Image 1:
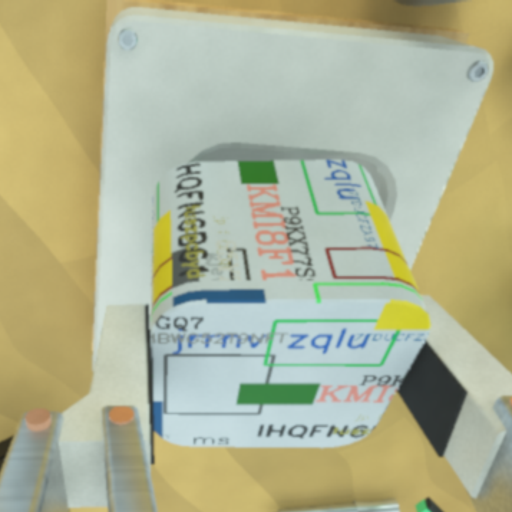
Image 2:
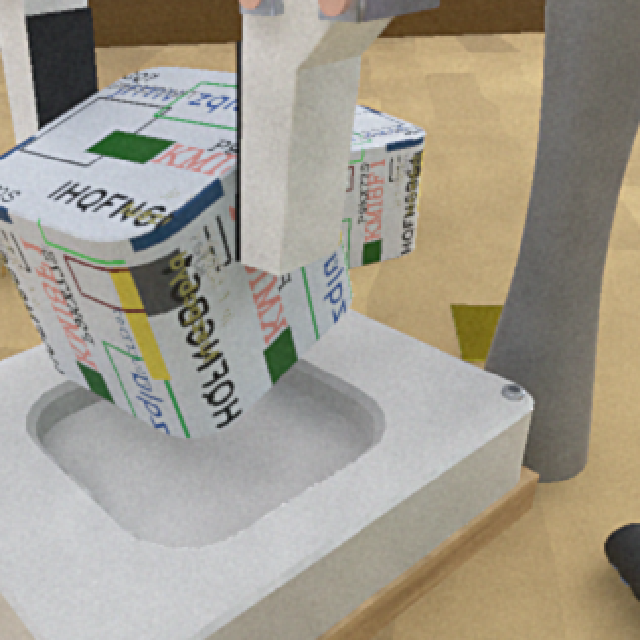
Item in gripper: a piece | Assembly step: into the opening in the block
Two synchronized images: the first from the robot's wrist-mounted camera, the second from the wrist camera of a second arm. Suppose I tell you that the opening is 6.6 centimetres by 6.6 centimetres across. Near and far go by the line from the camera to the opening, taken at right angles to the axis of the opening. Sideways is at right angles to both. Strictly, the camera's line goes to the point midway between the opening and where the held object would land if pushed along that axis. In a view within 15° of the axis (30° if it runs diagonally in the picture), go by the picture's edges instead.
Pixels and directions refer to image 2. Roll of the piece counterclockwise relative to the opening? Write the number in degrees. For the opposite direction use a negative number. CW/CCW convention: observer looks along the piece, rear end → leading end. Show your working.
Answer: Across its leading end, its midline runs from (111, 404) to (275, 258)
Matched to the opening, that would run from (103, 398) to (284, 262)
So it's rolled about 6° counterclockwise
Answer: 6
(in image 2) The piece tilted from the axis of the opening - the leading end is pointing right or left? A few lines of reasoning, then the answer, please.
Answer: Leading end at (198, 326)
50 mm back along its center line: (135, 139)
If it were straight, that would be at (185, 118)
The difference has a component of 50.4 px left
At about 4.87 px/mm, that's 50.4 / 4.87 = 10.3 mm
Its rear end leans asin(10.3 / 50) = 12° that way, so its leading end points right
Answer: right
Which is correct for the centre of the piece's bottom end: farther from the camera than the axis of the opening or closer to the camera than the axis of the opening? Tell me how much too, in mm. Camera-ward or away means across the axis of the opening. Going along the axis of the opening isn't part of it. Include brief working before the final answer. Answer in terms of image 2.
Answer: Image 2: leading end at (198, 326), opening at (201, 415)
Image 1: leading end at (252, 248), opening at (271, 255)
Let g be the gap along the axis, d the offset away from image 2's camera, and s the offset to the right in image 2
s ≈ 0.8 mm
In image 2 it looks 21.2 mm out along the axis: 0.81 g + 0.59 d = 21.2
In image 1 it looks -4.1 mm out along the axis: 0.5 g - 0.81 d - 0.3 s = -4.1
Solving: g = 15.7 mm, d = 14.4 mm
Answer: farther, 14.4 mm
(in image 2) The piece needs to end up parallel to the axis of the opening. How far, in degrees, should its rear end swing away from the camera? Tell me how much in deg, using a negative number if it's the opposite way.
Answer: 8
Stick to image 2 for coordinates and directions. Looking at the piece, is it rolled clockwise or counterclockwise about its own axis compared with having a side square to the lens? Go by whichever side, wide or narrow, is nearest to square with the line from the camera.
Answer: counterclockwise
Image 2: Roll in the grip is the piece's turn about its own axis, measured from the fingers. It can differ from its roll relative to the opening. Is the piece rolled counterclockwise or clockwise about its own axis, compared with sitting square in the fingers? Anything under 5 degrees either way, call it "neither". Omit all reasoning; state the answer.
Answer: neither
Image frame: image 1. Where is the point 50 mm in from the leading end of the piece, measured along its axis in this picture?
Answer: (274, 386)
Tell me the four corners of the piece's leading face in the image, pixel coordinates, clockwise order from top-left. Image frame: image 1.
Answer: (151, 161), (384, 157), (329, 315), (154, 315)
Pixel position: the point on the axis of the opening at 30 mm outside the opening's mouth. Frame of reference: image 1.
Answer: (292, 302)
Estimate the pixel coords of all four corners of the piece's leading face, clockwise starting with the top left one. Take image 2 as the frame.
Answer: (37, 362), (195, 234), (372, 288), (203, 456)
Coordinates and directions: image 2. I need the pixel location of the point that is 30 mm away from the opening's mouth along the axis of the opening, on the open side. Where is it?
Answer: (193, 302)
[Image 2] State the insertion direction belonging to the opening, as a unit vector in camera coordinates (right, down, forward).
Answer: [0.07, 0.85, 0.52]
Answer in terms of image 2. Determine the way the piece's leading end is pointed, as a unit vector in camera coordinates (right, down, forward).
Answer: [0.27, 0.74, 0.62]
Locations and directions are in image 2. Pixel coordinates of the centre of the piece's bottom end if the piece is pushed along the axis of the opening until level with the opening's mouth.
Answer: (202, 381)
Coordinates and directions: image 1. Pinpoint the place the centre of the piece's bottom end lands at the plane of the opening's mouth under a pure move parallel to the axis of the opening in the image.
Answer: (243, 226)
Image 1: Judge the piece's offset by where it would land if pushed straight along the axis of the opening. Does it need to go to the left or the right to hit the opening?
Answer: right
